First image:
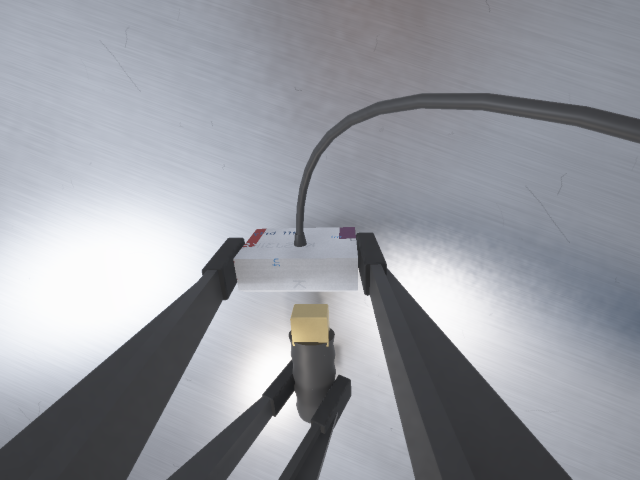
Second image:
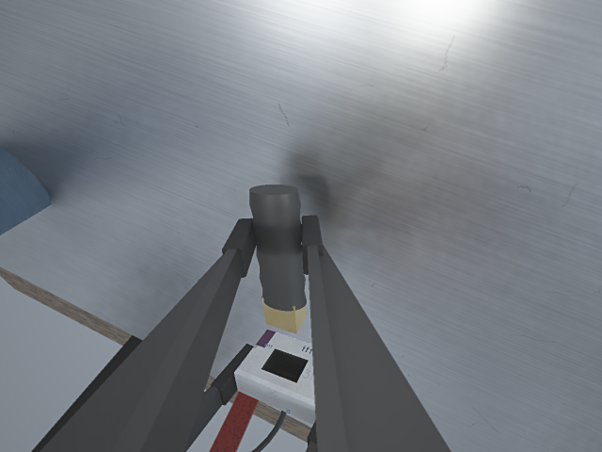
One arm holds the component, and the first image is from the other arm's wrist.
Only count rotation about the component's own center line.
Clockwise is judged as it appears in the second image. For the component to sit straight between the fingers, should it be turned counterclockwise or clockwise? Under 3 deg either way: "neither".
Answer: Counterclockwise
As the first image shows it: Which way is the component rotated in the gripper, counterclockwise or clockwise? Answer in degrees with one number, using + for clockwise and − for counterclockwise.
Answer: -25.4
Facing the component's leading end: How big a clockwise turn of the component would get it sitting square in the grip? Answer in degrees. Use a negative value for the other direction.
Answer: 25.4
